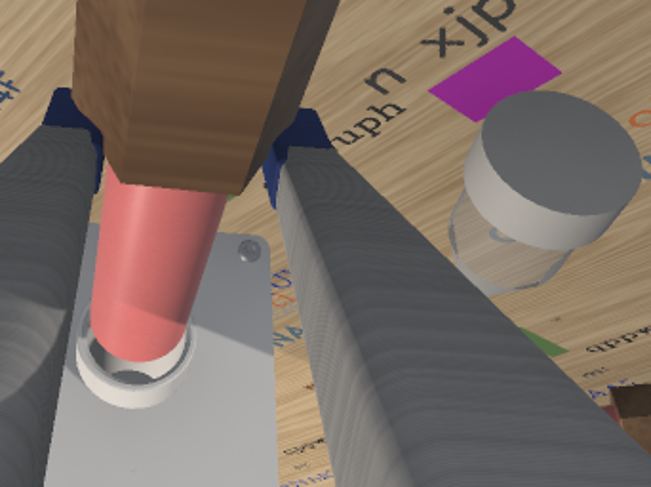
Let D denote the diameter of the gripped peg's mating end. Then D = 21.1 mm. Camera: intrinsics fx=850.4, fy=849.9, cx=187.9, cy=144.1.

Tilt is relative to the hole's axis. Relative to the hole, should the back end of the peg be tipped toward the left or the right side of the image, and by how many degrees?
Toward the left side, 3 degrees

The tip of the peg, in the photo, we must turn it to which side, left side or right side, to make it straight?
right
